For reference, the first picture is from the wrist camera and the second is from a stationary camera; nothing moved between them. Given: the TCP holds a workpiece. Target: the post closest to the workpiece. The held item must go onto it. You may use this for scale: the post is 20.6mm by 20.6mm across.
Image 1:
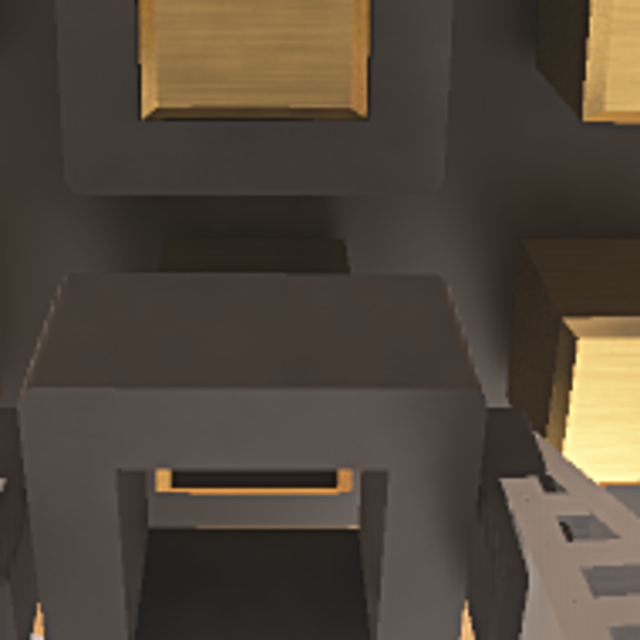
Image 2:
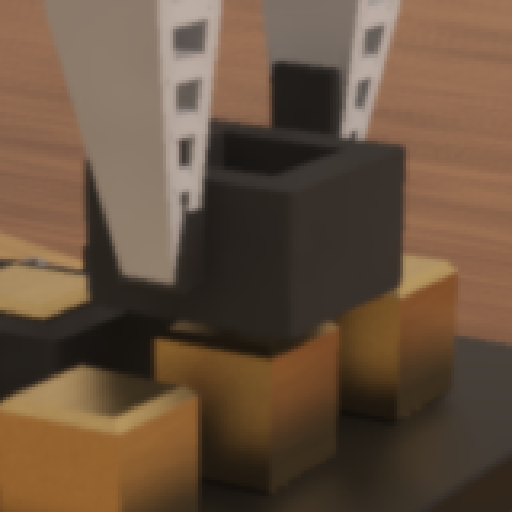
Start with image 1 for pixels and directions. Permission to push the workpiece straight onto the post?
Yes. It's lined up and straight, so slide it straight on.

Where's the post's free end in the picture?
(253, 417)

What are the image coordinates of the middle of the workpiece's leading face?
(253, 440)

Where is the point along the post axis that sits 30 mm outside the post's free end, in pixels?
(253, 610)

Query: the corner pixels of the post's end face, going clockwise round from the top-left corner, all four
(164, 340), (343, 341), (337, 488), (170, 488)

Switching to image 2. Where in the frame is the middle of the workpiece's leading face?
(247, 294)

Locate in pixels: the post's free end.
(247, 323)

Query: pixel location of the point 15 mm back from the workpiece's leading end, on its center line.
(247, 196)

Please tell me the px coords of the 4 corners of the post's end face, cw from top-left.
(169, 327), (228, 301), (325, 318), (267, 345)

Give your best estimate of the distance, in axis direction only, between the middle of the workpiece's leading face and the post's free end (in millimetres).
4.5

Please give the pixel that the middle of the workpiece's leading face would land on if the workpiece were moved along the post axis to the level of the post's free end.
(247, 323)

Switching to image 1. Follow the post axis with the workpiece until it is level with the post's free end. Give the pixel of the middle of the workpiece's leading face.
(253, 416)
